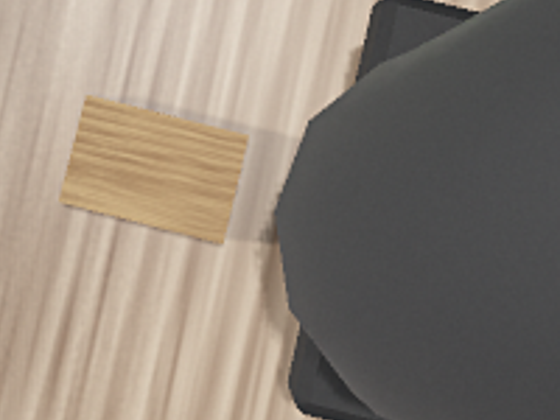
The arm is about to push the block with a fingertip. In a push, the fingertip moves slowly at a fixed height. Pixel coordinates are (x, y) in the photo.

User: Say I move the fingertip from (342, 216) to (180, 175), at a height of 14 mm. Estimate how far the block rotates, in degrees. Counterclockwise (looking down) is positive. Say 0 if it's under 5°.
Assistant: 0
